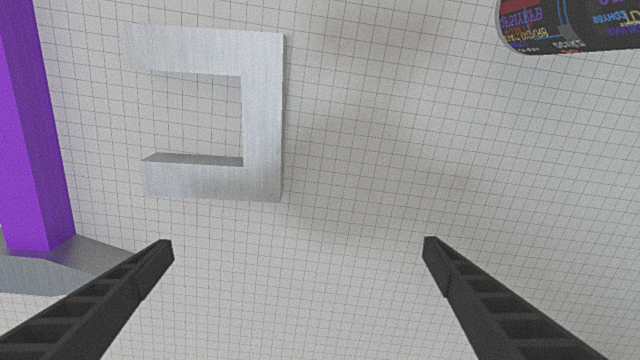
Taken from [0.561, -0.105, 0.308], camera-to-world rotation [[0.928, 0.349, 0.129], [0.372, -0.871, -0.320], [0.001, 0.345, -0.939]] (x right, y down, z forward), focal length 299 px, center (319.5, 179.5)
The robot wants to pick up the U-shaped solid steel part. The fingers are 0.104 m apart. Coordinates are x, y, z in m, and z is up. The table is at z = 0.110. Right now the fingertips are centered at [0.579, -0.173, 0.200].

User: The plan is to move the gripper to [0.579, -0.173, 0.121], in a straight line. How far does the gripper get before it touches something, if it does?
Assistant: About 0.070 m

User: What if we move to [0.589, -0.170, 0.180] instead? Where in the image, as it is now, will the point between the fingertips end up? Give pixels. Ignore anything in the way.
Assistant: [323, 227]

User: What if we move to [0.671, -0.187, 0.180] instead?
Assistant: [451, 302]

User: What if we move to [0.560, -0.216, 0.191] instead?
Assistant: [232, 295]
